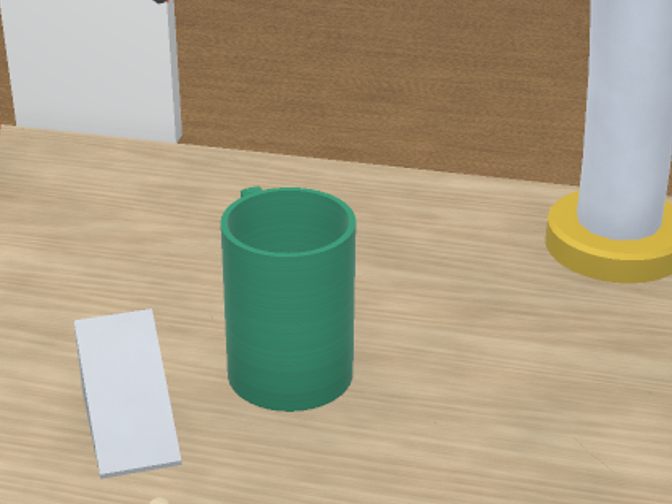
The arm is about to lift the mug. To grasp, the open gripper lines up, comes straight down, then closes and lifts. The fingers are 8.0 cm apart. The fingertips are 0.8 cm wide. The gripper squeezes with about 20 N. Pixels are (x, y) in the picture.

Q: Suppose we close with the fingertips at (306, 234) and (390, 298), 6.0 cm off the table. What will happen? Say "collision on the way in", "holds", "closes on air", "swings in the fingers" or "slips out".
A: slips out
